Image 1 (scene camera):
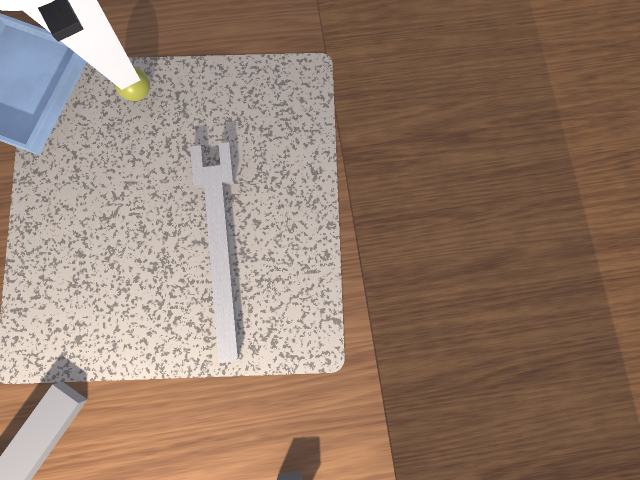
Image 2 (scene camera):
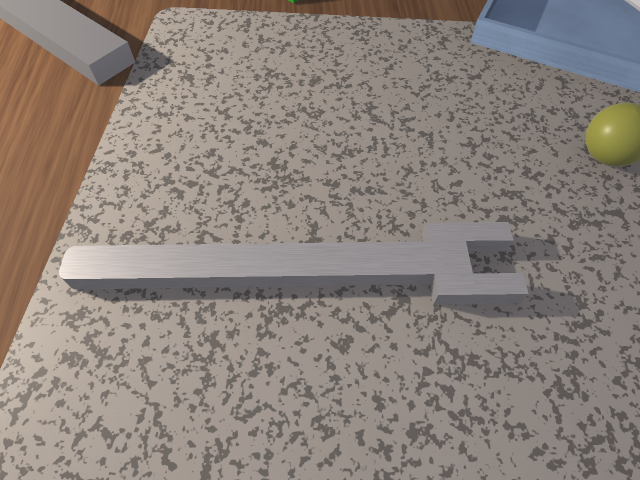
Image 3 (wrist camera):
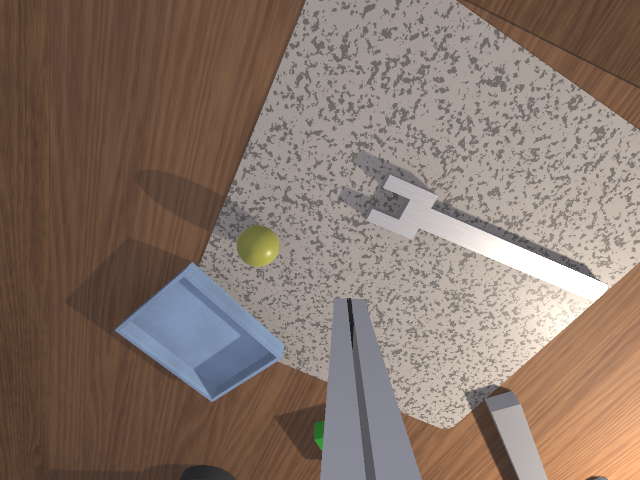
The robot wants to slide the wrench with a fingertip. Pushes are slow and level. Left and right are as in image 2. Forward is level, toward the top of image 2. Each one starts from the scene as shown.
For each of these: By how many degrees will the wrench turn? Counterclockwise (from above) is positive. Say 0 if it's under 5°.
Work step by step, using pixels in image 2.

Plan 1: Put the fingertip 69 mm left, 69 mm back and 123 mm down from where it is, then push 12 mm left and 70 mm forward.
Center of mass: (312, 264)
Path: (423, 310) to (389, 201)
Looking along the push, its line passes 52 mm right of the center of mass.
Pushing on the right turns it counterclockwise.
Answer: 26

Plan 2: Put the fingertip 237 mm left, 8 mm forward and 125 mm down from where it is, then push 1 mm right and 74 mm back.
Center of mass: (312, 264)
Path: (130, 192) to (102, 305)
Looking along the push, its line passes 110 mm right of the center of mass.
Pushing on the right turns it counterclockwise.
Answer: 15
